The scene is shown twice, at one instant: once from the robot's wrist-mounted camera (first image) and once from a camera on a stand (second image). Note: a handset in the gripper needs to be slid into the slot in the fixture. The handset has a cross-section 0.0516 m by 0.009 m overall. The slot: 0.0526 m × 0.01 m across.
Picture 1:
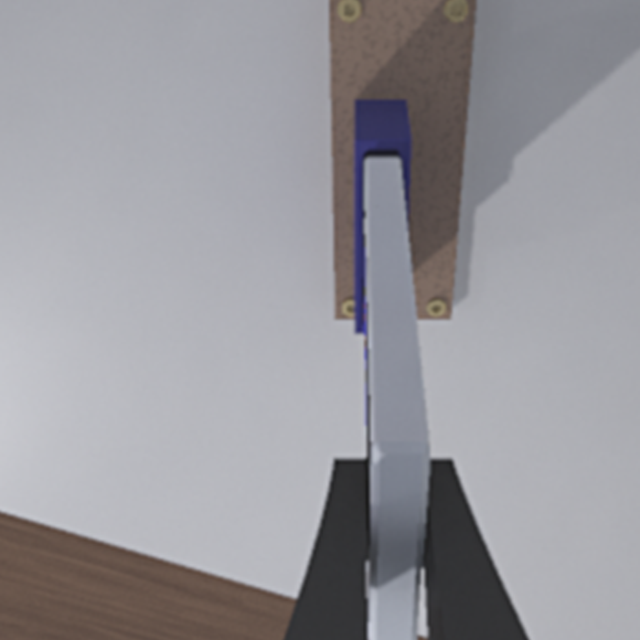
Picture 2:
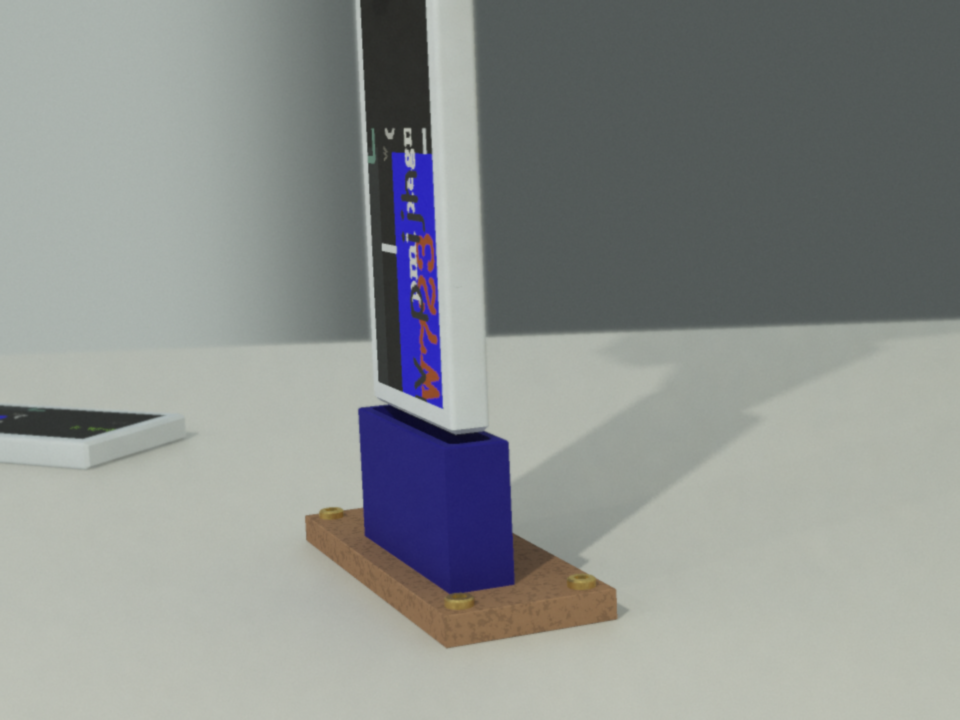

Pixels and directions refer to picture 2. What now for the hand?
It's lined up and straight, so slide it straight in.
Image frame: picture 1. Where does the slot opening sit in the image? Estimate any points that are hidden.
(380, 245)
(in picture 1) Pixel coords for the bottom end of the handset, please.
(380, 249)
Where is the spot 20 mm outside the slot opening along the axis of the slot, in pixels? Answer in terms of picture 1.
(382, 279)
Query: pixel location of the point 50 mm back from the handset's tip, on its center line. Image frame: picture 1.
(385, 348)
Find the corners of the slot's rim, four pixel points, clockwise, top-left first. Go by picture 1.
(363, 149), (402, 149), (396, 328), (362, 328)
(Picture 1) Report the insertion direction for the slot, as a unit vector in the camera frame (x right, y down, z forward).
[0.00, -0.65, 0.76]
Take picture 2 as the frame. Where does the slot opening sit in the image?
(428, 422)
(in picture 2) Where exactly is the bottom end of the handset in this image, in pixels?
(429, 414)
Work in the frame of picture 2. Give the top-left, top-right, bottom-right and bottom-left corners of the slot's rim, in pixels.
(370, 407), (409, 403), (494, 439), (450, 444)
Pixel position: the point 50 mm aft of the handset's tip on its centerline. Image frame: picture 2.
(419, 192)
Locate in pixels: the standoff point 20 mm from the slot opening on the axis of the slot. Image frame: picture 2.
(424, 335)
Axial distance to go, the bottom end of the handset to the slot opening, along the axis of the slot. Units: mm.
2 mm
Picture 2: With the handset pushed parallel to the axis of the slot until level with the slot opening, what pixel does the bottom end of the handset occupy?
(429, 422)
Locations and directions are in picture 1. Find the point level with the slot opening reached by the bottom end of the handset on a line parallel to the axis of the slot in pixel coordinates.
(380, 246)
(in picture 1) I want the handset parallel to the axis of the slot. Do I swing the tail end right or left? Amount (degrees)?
0°
